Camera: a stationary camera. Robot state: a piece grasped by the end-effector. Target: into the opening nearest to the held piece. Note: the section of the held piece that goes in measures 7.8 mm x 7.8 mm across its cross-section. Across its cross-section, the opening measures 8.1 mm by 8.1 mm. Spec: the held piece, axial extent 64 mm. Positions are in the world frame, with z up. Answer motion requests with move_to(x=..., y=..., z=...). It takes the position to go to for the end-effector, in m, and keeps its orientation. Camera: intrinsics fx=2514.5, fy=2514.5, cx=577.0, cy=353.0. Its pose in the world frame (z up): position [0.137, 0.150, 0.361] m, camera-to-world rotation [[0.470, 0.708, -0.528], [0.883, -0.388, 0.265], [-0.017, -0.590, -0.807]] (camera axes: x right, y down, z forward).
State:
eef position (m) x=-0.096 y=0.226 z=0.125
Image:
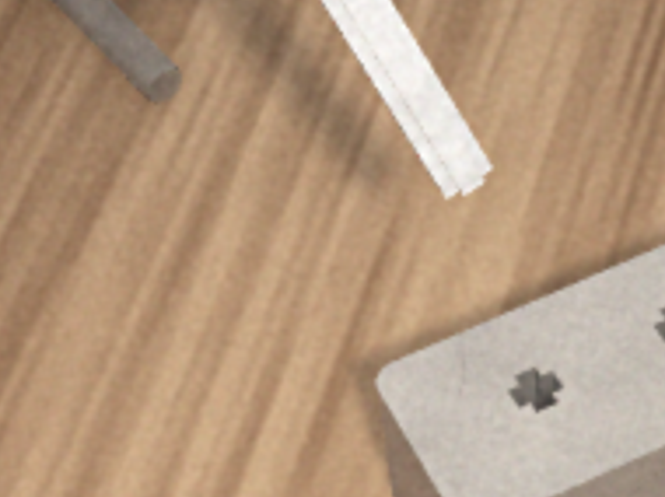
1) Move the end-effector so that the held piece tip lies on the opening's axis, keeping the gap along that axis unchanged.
move_to(x=-0.095, y=0.235, z=0.125)
